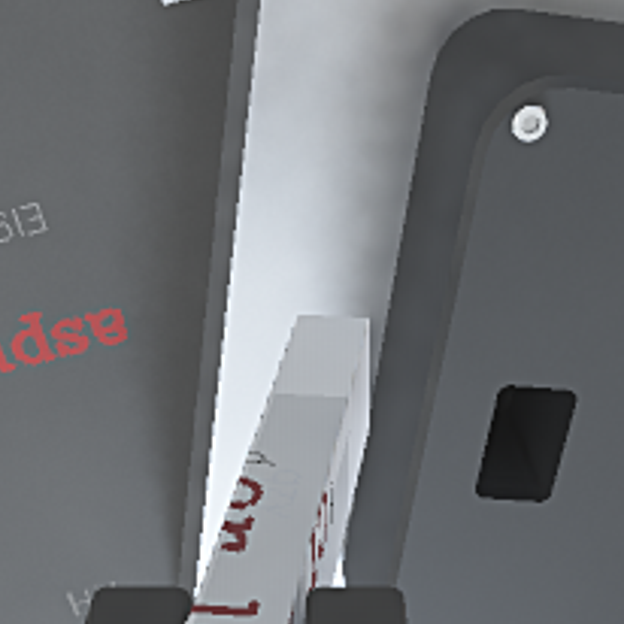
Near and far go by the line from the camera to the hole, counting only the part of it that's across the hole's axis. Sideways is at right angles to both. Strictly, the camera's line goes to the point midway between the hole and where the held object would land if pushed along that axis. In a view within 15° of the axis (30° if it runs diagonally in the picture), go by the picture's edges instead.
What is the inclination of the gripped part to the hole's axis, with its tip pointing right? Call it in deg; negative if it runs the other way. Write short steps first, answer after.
Tip at [334, 372]
50 mm back along its center line: [266, 603]
If it were straight, that would be at [395, 603]
The difference has a component of 118.5 px left
At about 10.31 px/mm, that's 118.5 / 10.31 = 11.5 mm
Its back end leans asin(11.5 / 50) = 13° that way, so its tip points right
=> 13
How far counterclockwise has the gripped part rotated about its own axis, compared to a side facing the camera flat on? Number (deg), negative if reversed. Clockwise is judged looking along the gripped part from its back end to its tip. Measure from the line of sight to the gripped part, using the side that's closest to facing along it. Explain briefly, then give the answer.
Across its tip, its midline runs from [302, 370] to [365, 373]
Square to the camera, that would run from [303, 363] to [364, 381]
So it's rolled about 15° counterclockwise
=> 15
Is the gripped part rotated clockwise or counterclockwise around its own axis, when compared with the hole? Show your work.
Across its tip, its midline runs from [302, 370] to [365, 373]
Matched to the hole, that would run from [303, 366] to [365, 378]
So it's rolled about 9° counterclockwise
=> Counterclockwise
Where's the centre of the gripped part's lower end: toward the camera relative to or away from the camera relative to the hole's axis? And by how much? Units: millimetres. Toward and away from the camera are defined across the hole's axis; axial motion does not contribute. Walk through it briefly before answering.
Tip at [334, 372], hole at [525, 445]
Gap along the axis ≈ 9.3 mm
Pushed straight in, it lands at [325, 340]
Its miss has a component of 170.8 px toward the camera
Scale that way ≈ 6.67 px/mm
Offset = 170.8 / 6.67 = 25.6 mm
=> 25.6 mm toward
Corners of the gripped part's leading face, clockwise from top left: [301, 316], [366, 320], [365, 425], [303, 421]
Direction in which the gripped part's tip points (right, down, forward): [0.13, -0.61, 0.78]
